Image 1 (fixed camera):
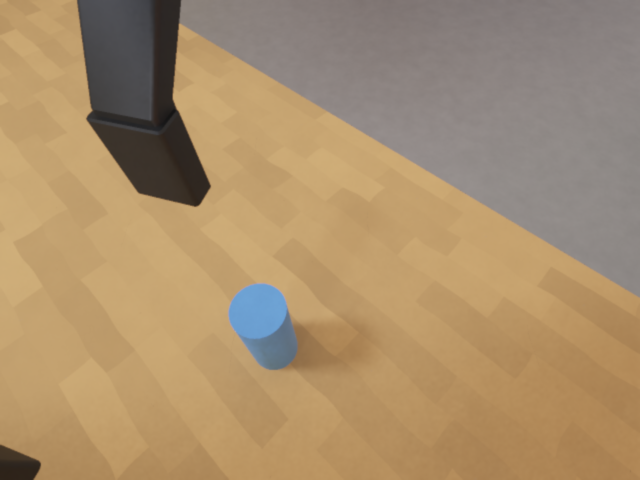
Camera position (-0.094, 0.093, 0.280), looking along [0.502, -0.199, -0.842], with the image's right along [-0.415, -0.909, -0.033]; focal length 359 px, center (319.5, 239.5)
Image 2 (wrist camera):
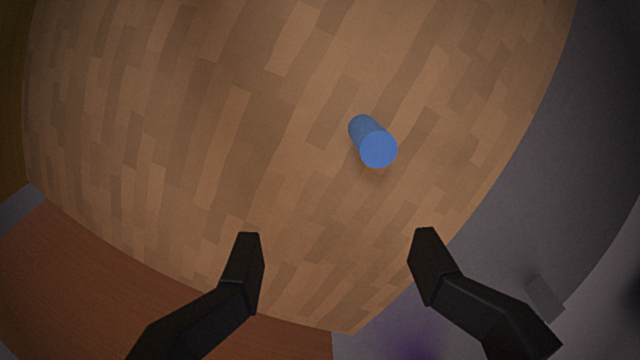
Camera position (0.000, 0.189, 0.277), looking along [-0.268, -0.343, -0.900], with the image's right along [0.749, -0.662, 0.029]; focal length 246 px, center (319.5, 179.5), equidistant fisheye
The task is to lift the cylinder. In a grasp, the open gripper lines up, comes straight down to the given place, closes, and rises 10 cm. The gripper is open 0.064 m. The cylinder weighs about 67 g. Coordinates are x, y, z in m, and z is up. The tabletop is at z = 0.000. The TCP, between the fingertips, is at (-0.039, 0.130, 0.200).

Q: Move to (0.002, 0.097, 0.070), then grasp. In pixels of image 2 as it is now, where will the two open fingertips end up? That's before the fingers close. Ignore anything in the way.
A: (347, 146) and (414, 147)

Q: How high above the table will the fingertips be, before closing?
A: 0.070 m

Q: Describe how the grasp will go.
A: It's held firmly, and lifts cleanly.

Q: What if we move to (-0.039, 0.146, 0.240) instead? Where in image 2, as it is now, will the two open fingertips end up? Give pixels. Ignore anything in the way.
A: (199, 306) and (425, 304)

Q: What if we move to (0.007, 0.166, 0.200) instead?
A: (275, 111) and (459, 117)

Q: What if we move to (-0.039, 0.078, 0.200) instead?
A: (339, 303) and (448, 290)

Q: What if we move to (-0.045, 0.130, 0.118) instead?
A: (276, 177) and (364, 176)
